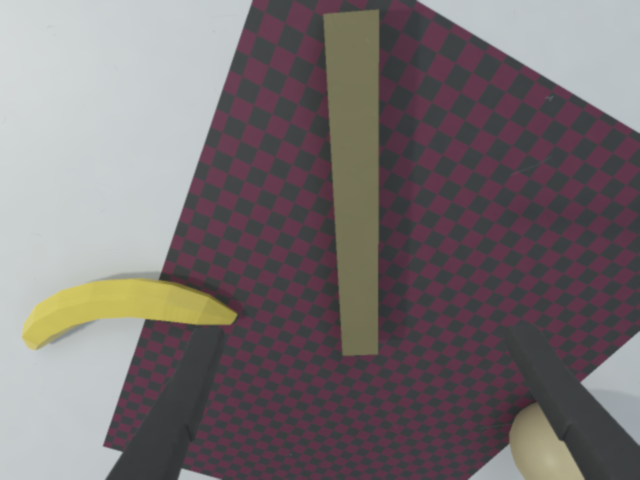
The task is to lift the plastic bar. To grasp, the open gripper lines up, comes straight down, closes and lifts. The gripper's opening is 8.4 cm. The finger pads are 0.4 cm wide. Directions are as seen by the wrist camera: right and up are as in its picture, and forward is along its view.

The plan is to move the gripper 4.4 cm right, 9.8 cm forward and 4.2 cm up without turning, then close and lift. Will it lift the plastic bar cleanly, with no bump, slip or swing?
No.
